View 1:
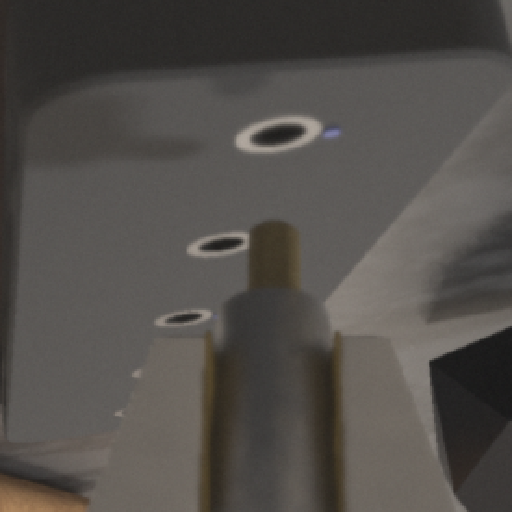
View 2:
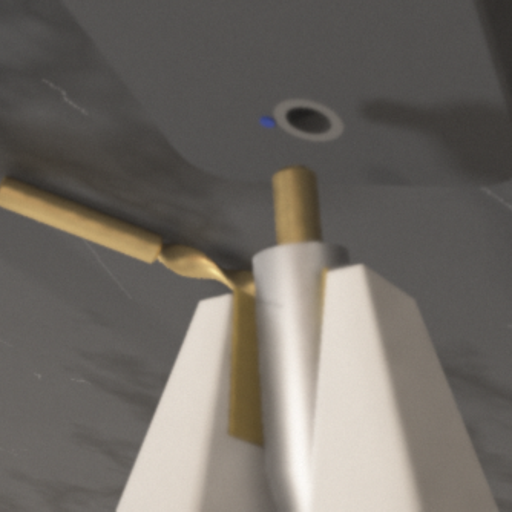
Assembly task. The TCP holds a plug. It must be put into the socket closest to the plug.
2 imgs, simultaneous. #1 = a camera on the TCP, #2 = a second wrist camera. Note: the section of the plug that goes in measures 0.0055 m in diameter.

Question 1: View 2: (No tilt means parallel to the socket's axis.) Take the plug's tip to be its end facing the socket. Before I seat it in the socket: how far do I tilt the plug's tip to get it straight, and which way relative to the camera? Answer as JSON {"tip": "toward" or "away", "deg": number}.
{"tip": "away", "deg": 8}

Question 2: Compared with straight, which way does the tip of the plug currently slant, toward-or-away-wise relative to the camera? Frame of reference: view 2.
Toward the camera

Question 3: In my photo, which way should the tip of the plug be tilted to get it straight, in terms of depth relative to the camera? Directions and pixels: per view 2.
Away from the camera

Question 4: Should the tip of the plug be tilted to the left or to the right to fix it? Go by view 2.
The tip should be tilted to the right.

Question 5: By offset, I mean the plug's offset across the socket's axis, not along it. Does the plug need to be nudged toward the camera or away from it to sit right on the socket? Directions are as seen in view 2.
Away from it

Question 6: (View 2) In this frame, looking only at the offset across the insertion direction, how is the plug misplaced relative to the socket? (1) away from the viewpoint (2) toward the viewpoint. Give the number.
2
